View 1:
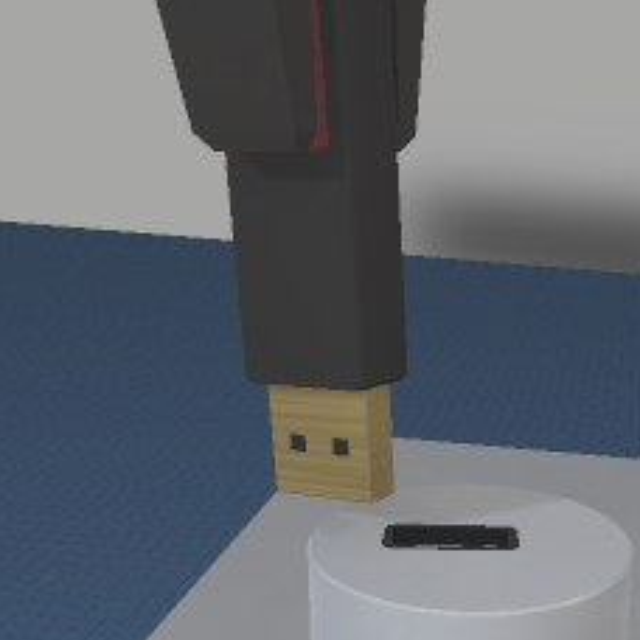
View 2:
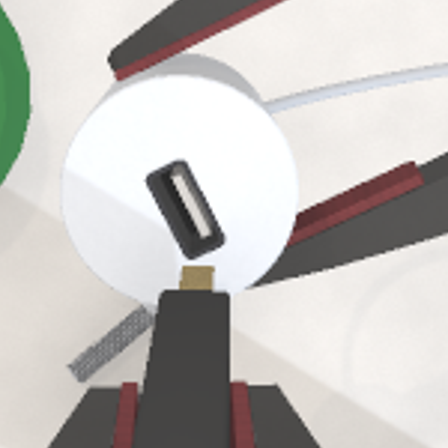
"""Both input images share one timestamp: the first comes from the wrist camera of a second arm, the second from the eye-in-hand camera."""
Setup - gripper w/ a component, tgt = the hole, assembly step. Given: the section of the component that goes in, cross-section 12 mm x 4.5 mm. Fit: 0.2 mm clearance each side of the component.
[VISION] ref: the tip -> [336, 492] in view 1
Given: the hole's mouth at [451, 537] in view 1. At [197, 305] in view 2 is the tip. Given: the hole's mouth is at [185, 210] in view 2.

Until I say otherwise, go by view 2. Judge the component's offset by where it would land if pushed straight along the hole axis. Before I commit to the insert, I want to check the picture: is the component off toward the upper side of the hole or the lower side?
It's off toward the lower side in the picture.

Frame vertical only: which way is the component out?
Toward the bottom

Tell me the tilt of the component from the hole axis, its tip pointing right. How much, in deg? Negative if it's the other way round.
+2

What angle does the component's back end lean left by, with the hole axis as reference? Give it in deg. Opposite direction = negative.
+2

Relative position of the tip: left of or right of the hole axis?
Right

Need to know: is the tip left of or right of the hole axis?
Right

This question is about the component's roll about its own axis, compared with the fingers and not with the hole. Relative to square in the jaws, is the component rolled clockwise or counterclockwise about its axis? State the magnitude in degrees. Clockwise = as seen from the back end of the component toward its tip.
0°

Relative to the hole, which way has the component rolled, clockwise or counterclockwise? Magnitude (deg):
27° clockwise

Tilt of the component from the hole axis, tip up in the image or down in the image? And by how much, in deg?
5° up

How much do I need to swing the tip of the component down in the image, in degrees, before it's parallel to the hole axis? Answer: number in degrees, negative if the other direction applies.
+5
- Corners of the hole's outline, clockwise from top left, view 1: [393, 526], [510, 529], [511, 547], [389, 545]
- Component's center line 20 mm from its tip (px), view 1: [322, 301]
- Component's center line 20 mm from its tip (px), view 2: [192, 367]
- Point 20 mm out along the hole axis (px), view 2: [184, 245]
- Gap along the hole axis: 3.0 mm
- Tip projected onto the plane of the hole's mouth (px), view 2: [197, 298]
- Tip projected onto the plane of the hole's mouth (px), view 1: [336, 518]
